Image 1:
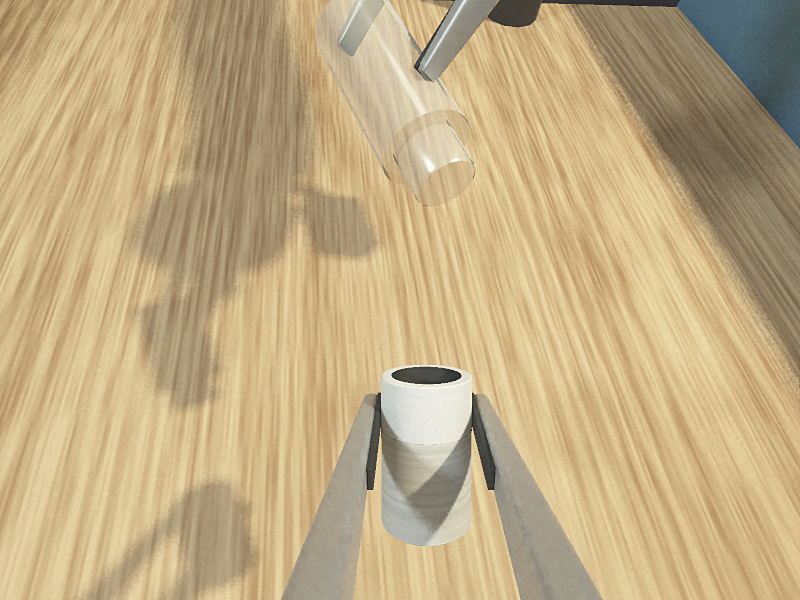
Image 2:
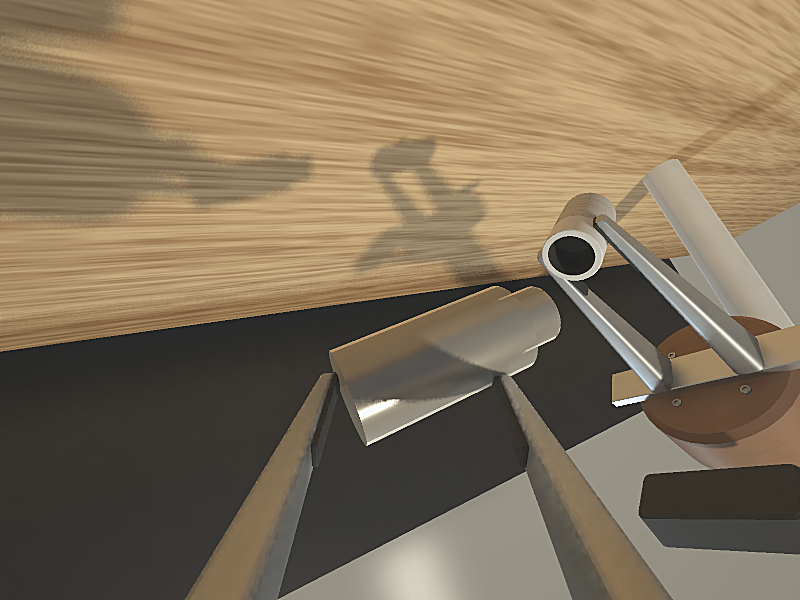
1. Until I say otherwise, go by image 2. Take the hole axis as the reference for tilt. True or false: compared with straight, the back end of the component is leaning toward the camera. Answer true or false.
false
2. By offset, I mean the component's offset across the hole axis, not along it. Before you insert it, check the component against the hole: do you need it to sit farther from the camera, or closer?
Farther
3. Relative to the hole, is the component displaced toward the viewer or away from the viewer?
Toward the viewer
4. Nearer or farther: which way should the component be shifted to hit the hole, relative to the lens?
Farther
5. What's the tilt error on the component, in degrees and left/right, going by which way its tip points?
34° right
